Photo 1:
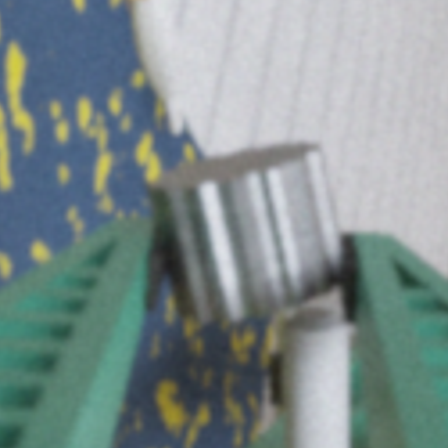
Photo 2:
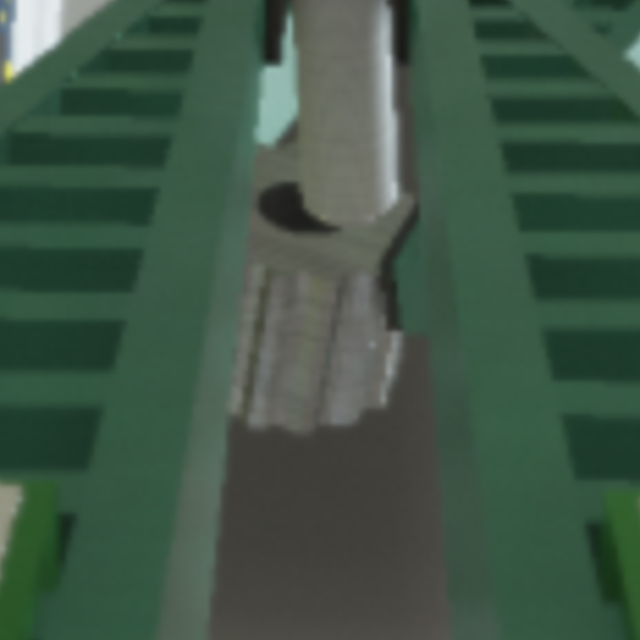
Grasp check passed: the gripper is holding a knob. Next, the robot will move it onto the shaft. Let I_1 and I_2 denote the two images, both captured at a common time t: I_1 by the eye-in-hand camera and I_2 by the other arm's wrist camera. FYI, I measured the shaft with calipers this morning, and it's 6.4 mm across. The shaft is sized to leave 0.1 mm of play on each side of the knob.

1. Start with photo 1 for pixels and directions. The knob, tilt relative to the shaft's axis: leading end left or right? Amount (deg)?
Right, 12°

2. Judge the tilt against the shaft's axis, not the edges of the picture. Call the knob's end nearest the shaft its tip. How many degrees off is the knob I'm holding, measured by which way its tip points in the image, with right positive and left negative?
12°

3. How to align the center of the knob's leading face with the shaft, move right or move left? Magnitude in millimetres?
Right, 5.3 mm

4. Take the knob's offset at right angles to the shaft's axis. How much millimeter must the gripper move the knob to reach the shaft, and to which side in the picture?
5.3 mm to the right

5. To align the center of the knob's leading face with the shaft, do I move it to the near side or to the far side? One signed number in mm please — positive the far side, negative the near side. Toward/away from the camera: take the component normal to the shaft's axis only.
5.0

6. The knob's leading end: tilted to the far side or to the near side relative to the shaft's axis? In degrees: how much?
0°
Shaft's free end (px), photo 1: (315, 312)
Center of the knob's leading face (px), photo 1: (261, 294)
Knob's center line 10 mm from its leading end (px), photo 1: (239, 195)
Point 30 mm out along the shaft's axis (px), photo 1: (313, 12)
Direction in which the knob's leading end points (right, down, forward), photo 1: [0.22, 0.96, 0.20]
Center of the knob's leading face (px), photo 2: (303, 208)
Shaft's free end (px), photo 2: (350, 212)
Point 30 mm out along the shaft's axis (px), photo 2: (367, 571)
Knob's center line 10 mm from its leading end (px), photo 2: (283, 322)
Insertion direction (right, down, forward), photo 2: [-0.05, -0.91, -0.40]
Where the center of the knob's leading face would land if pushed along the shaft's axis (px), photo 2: (300, 168)
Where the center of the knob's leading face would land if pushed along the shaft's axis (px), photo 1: (261, 325)
